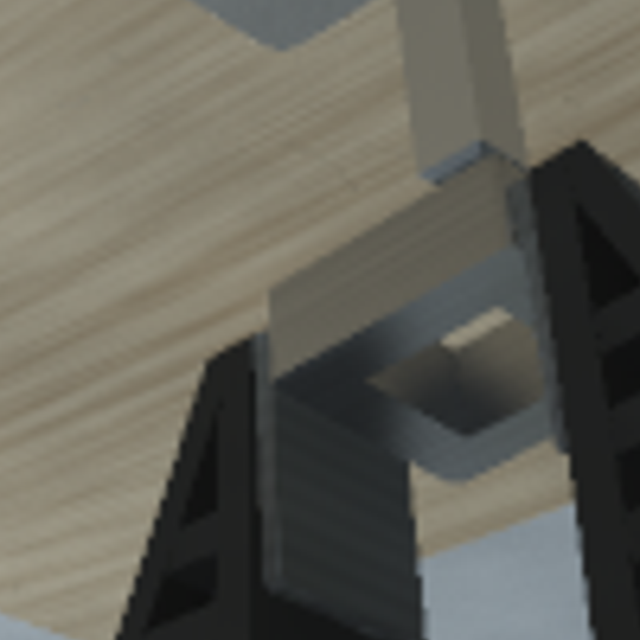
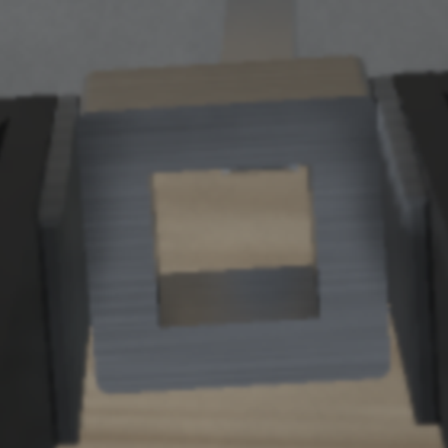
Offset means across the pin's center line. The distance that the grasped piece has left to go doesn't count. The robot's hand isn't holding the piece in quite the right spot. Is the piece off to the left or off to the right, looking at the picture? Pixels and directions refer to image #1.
It's off to the left.
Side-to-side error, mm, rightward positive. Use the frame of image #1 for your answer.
-1.6 mm
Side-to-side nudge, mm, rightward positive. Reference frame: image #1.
1.6 mm
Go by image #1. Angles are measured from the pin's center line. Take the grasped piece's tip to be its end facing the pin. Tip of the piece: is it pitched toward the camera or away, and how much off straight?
Away, 5.8°
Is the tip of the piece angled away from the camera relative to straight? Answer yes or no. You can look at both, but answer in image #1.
yes
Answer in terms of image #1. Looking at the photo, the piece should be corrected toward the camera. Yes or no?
Yes
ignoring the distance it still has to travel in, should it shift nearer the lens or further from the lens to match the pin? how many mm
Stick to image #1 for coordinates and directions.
nearer the lens, 1.0 mm
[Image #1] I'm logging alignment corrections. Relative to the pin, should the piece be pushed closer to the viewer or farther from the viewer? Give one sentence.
It should be pushed closer to the viewer.
